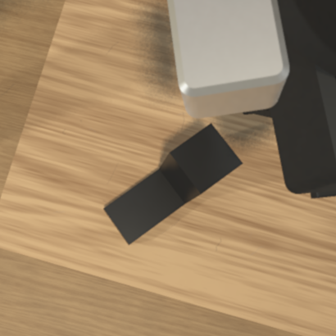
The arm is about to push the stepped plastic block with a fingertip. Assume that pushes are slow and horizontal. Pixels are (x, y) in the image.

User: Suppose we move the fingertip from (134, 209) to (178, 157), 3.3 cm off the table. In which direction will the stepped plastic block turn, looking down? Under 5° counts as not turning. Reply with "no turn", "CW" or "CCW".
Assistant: CW
